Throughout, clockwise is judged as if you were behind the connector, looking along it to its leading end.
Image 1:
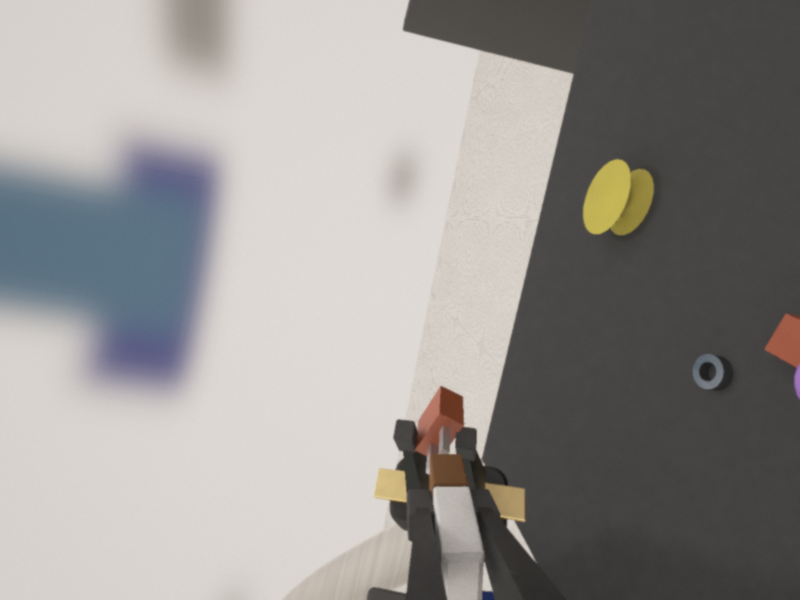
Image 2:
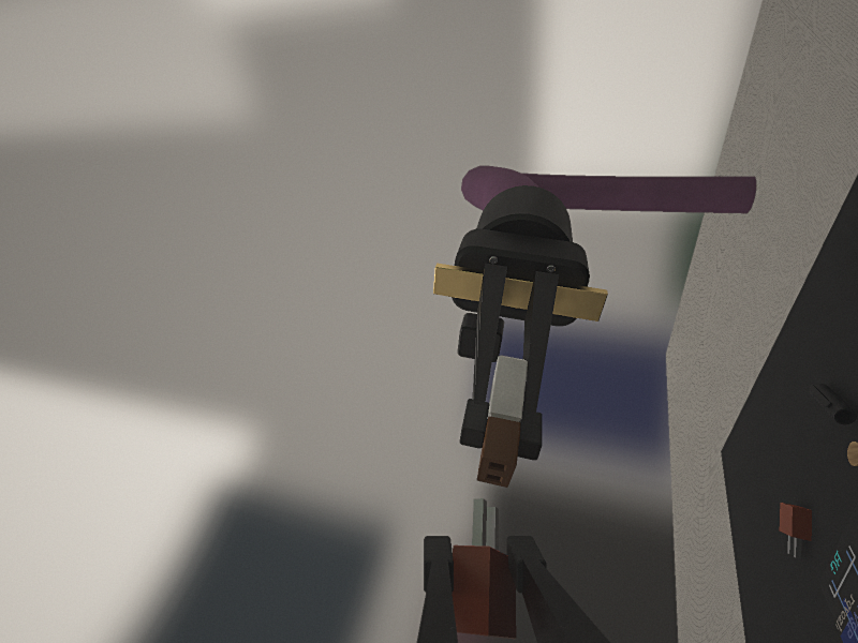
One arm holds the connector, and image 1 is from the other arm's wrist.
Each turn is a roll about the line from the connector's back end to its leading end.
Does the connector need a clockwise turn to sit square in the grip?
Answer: Yes
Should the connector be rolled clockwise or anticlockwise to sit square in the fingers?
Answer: Clockwise
